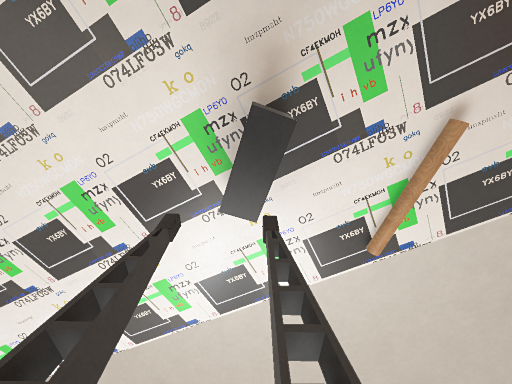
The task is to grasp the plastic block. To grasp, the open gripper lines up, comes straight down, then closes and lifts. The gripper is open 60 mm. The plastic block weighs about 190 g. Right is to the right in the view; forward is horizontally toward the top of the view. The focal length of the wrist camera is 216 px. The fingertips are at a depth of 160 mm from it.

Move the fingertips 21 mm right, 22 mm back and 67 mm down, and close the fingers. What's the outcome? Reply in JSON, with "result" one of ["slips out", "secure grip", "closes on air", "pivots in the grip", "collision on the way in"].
{"result": "slips out"}
